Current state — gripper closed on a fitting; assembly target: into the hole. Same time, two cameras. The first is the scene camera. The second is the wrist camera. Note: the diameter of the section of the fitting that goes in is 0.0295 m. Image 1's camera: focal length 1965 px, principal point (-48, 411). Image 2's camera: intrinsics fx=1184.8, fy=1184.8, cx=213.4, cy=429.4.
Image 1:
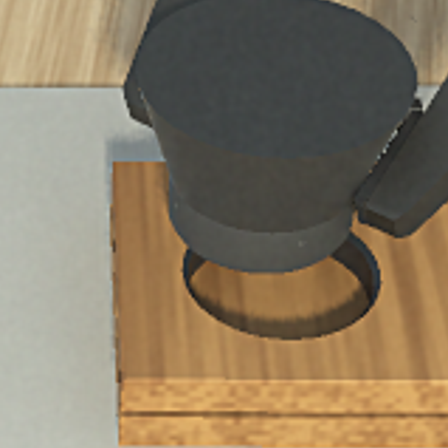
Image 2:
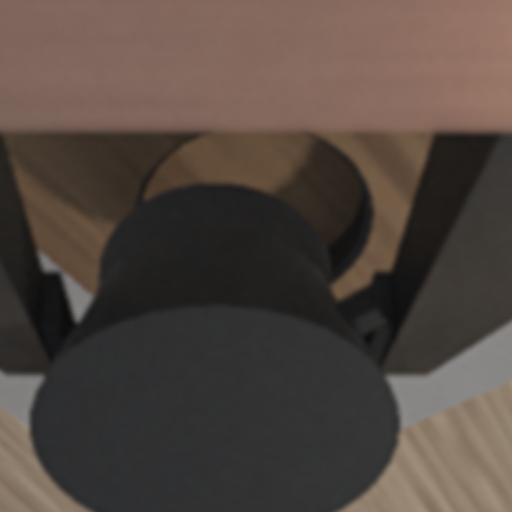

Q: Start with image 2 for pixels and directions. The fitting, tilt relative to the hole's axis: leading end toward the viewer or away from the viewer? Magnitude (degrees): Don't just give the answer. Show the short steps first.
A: If it were straight, the fitting would be seen about 43° from end-on
It's seen about 43° from end-on
Its back end leans 43 - 43 = 0°
Answer: 0°
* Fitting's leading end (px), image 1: (259, 215)
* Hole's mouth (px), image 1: (281, 271)
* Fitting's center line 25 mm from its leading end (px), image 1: (273, 87)
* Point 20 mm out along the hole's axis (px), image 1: (293, 174)
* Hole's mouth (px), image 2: (253, 223)
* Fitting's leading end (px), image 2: (214, 269)
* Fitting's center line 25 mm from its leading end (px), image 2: (214, 418)
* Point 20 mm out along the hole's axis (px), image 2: (257, 330)
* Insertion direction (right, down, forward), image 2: [0.00, -0.77, 0.64]
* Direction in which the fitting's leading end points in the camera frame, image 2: [0.00, -0.77, 0.64]
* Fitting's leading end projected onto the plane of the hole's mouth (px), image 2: (214, 222)
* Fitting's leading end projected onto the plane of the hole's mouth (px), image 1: (254, 258)

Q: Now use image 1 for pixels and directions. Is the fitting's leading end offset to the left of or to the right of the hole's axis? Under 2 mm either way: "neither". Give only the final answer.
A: Left

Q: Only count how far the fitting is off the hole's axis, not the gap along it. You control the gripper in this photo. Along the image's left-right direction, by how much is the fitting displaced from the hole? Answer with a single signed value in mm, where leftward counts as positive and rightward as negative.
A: +4.6 mm
